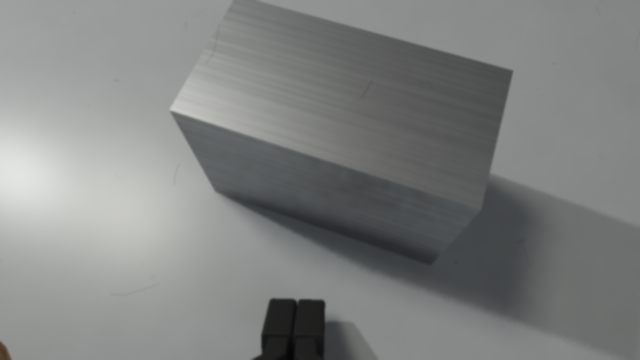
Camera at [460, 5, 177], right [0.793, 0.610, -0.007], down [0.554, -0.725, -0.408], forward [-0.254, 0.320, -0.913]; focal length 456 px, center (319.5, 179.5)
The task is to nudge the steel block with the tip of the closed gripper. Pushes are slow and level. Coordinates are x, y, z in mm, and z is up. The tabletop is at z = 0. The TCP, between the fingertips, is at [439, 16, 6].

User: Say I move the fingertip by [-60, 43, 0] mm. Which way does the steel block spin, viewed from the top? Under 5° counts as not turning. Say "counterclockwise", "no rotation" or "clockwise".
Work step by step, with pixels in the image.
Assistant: The push goes from [297, 316] to [249, 144].
In the image, it goes mostly up.
The center of mass is at [340, 140]. Projected to the push's height, it's at [338, 170].
The push's line passes left of the center of mass.
Pushing up, left of the center of mass, turns it clockwise.
Answer: clockwise
